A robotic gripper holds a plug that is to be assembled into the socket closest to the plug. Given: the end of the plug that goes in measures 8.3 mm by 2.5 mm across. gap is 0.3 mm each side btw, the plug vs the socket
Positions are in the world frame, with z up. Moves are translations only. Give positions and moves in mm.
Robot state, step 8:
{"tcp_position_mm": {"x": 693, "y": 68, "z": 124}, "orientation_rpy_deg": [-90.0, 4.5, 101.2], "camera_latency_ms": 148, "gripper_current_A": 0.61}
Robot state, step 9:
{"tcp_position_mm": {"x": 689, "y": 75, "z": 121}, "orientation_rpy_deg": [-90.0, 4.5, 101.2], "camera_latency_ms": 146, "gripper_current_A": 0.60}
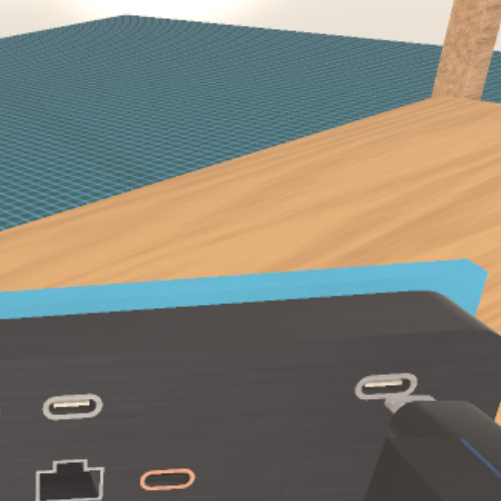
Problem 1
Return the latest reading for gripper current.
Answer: 0.60 A

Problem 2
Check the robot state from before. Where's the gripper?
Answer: {"x": 689, "y": 75, "z": 121}
